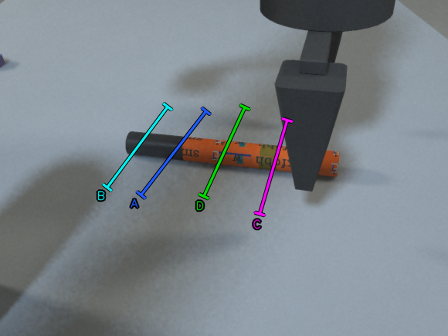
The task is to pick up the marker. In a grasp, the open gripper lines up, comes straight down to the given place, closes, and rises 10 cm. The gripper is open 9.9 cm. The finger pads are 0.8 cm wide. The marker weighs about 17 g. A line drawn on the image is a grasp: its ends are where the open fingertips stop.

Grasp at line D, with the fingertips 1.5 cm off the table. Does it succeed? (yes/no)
no
